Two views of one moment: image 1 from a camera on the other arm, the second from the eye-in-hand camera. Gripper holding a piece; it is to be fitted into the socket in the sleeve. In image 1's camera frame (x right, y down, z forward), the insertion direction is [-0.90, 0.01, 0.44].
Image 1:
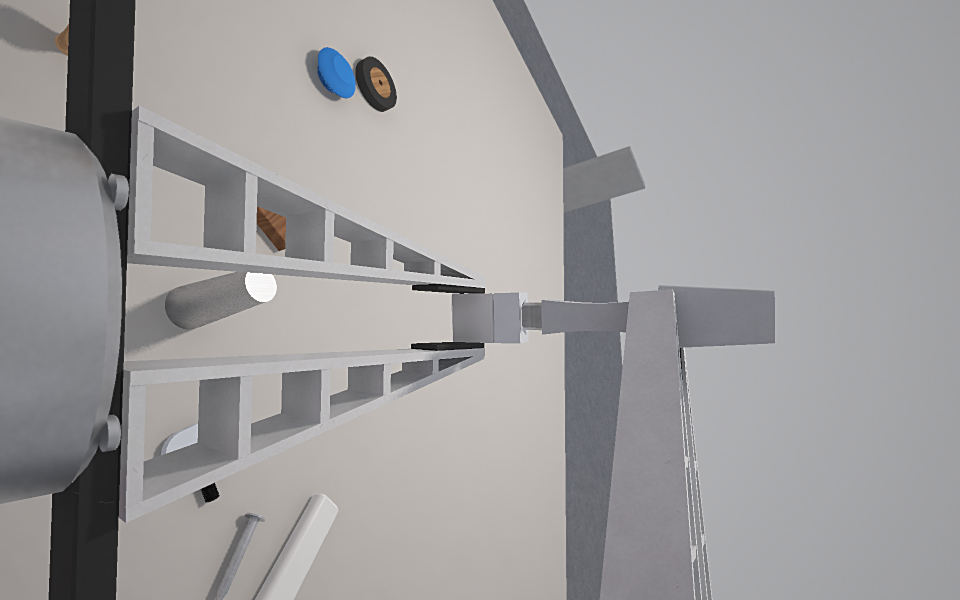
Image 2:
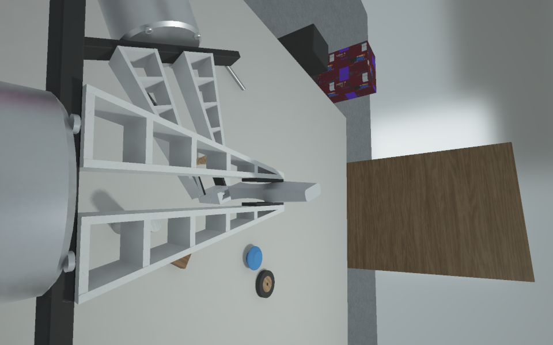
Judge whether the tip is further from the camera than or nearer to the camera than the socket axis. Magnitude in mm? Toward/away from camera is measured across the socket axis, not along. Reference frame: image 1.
3 mm nearer
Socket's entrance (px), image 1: (524, 317)
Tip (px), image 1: (522, 316)
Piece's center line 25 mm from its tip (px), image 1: (604, 316)
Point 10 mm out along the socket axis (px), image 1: (554, 317)
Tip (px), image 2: (228, 190)
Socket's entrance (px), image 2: (228, 194)
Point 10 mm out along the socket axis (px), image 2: (238, 195)
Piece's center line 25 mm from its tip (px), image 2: (254, 191)
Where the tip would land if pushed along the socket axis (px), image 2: (227, 190)
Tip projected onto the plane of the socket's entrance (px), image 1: (520, 316)
